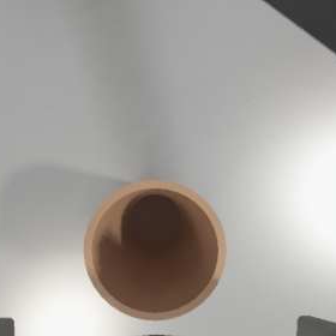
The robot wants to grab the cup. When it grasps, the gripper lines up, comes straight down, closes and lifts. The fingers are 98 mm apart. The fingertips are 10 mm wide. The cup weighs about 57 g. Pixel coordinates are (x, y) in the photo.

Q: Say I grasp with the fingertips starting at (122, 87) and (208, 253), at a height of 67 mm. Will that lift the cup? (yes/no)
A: no
